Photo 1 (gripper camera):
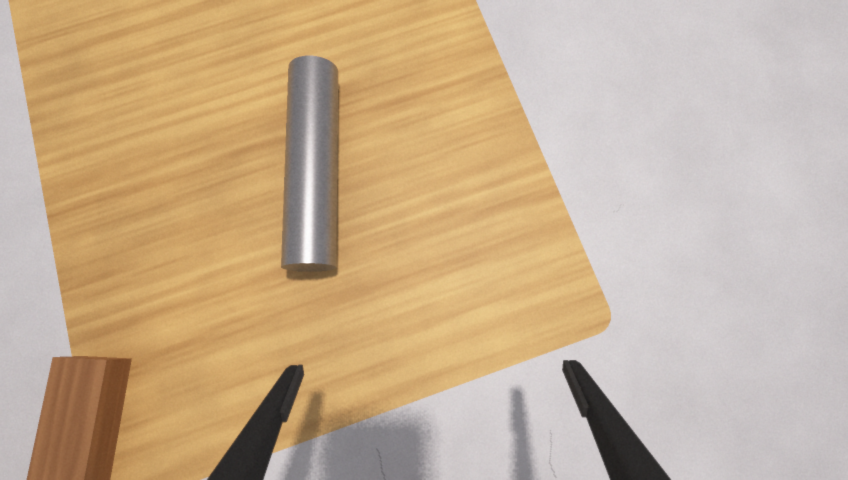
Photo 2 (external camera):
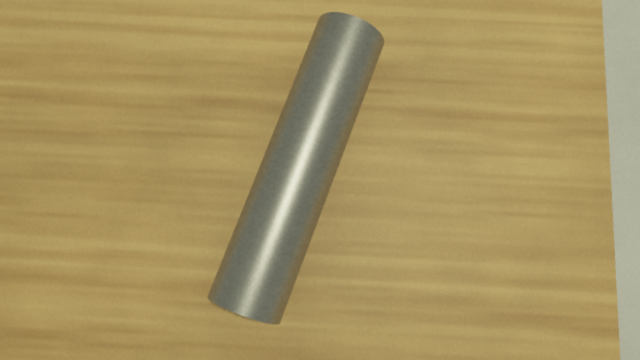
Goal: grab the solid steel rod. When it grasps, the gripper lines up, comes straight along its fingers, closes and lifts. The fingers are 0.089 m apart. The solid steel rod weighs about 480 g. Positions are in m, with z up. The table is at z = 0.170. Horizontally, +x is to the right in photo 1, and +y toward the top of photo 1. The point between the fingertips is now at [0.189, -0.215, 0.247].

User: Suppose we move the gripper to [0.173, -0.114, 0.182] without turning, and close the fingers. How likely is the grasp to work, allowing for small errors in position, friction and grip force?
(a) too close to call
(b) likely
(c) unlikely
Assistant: c

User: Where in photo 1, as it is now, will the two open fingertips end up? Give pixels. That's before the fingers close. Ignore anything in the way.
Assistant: [316, 163] and [485, 160]

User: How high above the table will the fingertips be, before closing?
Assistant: 0.012 m

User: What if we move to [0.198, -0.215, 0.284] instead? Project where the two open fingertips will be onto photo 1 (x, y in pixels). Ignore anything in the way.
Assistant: [301, 376] and [635, 371]

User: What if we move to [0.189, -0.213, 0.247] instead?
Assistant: [304, 364] and [562, 360]

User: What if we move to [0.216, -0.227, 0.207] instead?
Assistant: [392, 394] and [604, 390]

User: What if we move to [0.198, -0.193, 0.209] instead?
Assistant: [351, 313] and [557, 309]

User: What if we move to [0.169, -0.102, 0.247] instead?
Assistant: [270, 74] and [494, 69]

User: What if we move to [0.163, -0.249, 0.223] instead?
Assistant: [248, 459] and [482, 455]

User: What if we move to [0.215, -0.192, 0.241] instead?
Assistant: [382, 303] and [624, 299]

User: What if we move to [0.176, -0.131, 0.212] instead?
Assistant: [306, 173] and [501, 169]
